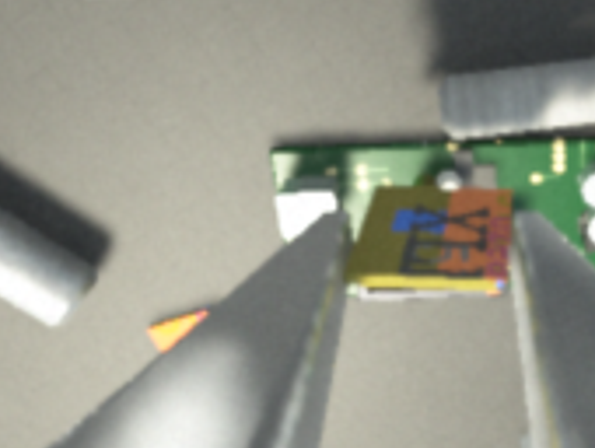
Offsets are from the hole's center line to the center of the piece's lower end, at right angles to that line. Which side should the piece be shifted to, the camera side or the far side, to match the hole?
The far side, 21.4 mm.

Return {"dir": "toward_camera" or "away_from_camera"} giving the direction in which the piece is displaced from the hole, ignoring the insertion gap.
{"dir": "toward_camera"}

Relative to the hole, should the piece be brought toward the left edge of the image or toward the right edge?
It should be brought toward the left edge.

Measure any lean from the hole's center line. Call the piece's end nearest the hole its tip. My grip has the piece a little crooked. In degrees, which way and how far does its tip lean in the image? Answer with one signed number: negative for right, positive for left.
-5°

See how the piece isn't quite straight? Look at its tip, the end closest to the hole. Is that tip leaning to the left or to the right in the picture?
Right
